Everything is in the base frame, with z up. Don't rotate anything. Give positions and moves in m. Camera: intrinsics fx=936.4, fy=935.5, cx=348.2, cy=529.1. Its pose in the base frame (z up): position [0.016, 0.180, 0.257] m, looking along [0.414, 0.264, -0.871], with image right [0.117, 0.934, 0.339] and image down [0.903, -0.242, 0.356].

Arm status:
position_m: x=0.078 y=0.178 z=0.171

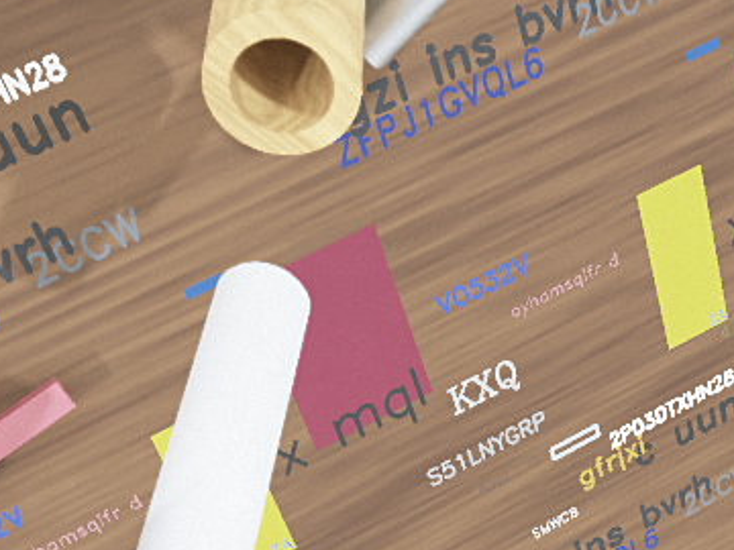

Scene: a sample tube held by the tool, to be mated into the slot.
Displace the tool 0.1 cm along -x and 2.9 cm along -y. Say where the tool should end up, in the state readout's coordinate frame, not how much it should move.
x=0.077 y=0.149 z=0.171
